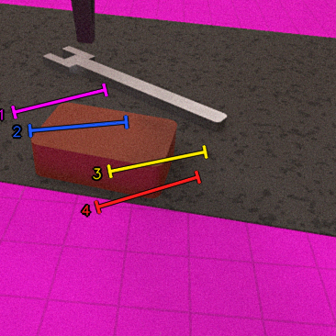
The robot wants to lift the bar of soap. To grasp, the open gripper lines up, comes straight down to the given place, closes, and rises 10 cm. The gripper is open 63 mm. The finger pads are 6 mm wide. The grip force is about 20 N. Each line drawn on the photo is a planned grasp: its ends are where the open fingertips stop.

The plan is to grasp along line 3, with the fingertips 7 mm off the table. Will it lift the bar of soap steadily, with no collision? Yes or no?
No
